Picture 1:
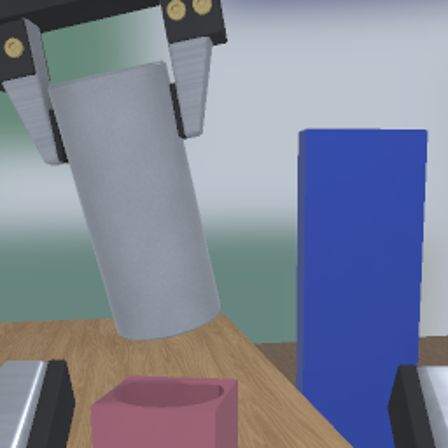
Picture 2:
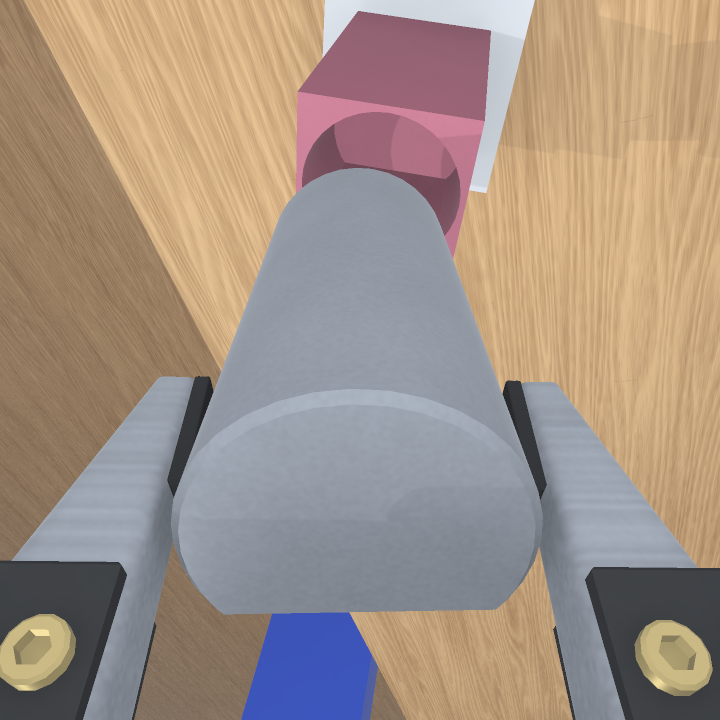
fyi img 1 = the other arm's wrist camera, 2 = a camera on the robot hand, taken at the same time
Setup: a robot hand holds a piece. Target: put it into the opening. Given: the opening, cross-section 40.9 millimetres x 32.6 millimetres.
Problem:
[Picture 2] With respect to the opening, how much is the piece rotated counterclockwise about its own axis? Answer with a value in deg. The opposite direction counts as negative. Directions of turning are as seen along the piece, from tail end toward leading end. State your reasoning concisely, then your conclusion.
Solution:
Across its leading end, its midline runs from x=278, y=256 to x=438, y=252
Matched to the opening, that would run from x=277, y=246 to x=437, y=262
So it's rolled about 7° counterclockwise
=> 7

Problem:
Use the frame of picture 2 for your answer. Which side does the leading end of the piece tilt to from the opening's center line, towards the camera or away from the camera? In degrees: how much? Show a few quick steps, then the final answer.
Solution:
If it were straight, the piece would be seen about 34° from end-on
It's seen about 21° from end-on
Its tail end leans 34 - 21 = 13° towards the camera, so its leading end points away from the camera
=> 13° away

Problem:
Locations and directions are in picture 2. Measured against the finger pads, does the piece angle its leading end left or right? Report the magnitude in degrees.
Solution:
0°

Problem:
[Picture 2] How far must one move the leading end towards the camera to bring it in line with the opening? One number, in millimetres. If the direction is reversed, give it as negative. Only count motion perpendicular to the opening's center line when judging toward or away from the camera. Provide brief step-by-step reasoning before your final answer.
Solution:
Picture 2: leading end at x=358, y=254, opening at x=379, y=193
Picture 1: leading end at x=169, y=319, opening at x=168, y=391
Let g be the gap along the axis, d the offset away from picture 2's camera, and s the offset to the right in picture 2
s ≈ -0.2 mm
In picture 2 it looks 14.0 mm out along the axis: 0.46 g + 0.89 d = 14.0
In picture 1 it looks 26.0 mm out along the axis: 0.97 g + 0.23 d + 0.12 s = 26.0
Solving: g = 26.3 mm, d = 2.1 mm
=> 2.1

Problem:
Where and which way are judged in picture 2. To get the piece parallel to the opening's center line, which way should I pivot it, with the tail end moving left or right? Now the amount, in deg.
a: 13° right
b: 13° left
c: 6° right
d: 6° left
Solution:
d

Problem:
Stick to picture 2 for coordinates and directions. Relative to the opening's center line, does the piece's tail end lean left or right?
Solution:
Right
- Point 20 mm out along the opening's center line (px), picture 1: x=167, y=338
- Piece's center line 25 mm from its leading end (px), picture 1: x=152, y=254
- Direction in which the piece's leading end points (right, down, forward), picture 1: [0.20, 0.90, 0.38]
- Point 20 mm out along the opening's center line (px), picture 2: x=366, y=233
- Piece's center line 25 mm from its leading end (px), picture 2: x=358, y=301
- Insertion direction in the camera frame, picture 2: [0.17, -0.67, 0.72]
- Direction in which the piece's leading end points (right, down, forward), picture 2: [0.00, -0.52, 0.86]
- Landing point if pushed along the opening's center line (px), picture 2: x=376, y=199
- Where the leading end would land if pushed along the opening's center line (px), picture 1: x=171, y=390

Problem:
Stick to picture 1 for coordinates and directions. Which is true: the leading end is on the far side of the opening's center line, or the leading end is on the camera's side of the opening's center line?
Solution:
Far side

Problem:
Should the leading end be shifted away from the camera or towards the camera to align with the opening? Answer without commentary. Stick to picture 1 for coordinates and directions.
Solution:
Towards

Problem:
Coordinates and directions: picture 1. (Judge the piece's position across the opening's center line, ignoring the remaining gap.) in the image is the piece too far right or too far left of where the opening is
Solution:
too far right

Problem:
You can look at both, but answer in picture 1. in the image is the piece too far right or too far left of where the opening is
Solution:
too far right
